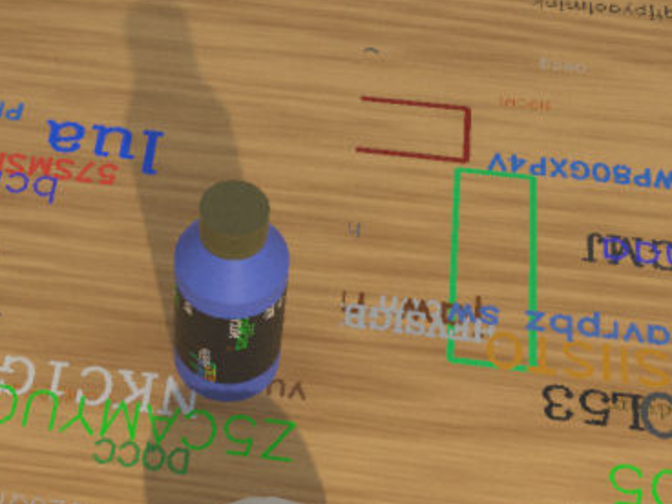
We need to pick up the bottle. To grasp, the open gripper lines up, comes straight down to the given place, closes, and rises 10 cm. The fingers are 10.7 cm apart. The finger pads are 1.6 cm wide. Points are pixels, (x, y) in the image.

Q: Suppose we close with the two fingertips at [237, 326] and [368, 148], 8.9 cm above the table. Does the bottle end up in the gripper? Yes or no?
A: No
